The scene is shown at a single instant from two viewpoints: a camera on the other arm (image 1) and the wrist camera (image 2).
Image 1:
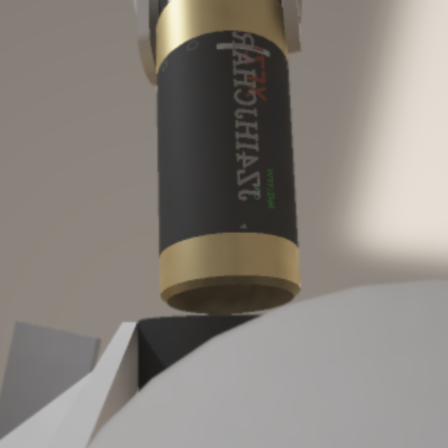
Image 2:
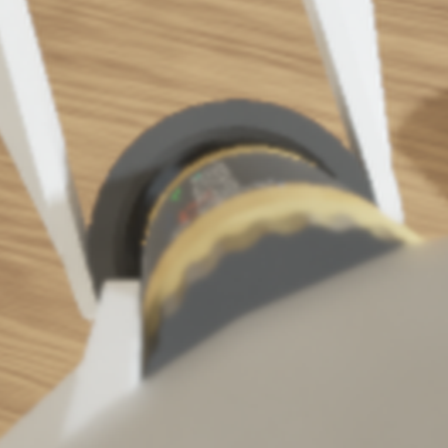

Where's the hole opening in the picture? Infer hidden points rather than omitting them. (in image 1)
(238, 320)
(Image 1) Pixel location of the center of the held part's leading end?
(229, 301)
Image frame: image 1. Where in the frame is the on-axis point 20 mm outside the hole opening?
(238, 255)
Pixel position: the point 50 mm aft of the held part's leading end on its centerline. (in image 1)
(224, 149)
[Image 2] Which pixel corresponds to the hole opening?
(235, 250)
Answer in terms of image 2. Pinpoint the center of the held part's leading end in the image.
(250, 253)
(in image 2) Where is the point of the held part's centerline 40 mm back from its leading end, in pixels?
(268, 291)
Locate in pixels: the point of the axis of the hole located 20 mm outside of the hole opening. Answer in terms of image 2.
(236, 252)
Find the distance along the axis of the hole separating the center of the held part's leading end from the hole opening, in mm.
6.2 mm
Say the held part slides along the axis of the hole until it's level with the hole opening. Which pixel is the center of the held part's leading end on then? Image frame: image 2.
(249, 252)
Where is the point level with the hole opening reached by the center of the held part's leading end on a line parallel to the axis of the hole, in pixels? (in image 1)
(229, 321)
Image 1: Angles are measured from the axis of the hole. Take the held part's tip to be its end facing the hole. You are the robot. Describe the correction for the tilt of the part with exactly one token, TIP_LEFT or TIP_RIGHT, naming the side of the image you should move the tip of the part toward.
TIP_LEFT
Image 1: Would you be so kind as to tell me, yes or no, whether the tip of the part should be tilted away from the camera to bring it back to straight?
Yes
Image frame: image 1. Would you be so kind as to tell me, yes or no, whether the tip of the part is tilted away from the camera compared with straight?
No
